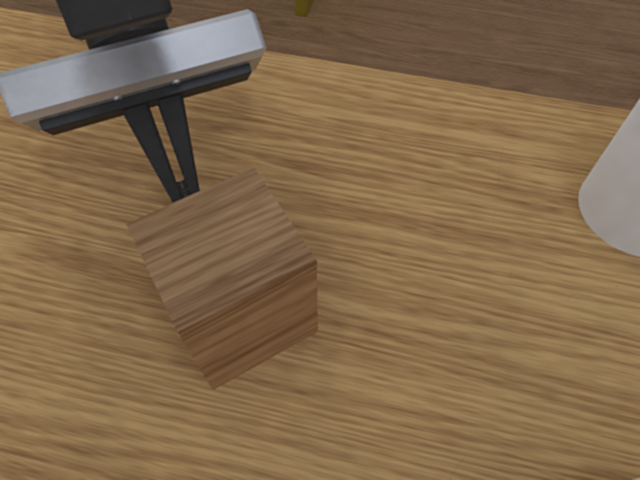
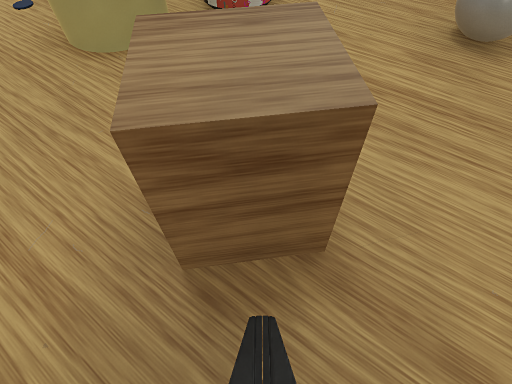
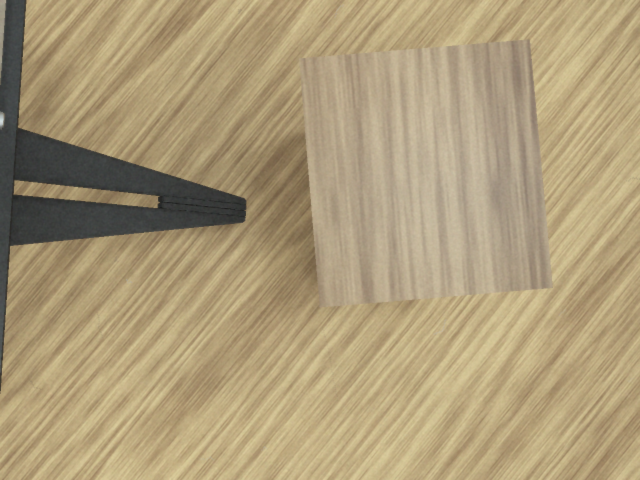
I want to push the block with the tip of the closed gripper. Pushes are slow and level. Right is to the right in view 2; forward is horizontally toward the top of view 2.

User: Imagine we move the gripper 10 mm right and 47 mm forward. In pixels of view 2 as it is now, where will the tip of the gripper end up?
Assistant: [280, 217]

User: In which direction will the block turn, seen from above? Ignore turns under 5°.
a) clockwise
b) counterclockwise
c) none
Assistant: b
